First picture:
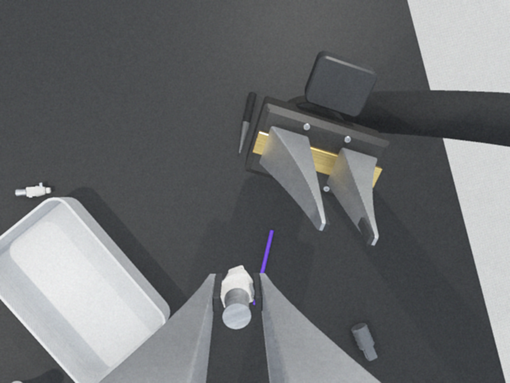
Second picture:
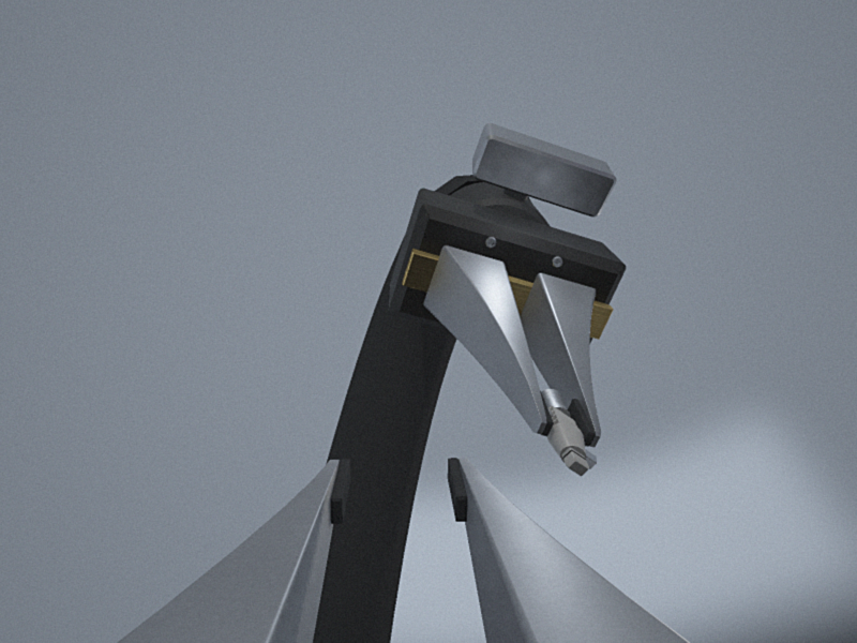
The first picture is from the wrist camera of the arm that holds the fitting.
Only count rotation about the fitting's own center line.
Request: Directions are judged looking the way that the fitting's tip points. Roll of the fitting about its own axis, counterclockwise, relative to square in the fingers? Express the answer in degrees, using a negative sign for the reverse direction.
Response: 20
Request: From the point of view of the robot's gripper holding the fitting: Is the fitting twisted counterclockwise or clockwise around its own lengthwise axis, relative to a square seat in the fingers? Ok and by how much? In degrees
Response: counterclockwise, 20 degrees
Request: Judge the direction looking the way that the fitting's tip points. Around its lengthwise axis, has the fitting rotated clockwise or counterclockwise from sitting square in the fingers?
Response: counterclockwise
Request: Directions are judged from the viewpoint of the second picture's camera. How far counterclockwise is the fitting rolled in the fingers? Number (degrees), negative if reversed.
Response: -20
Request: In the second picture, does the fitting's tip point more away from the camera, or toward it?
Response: toward
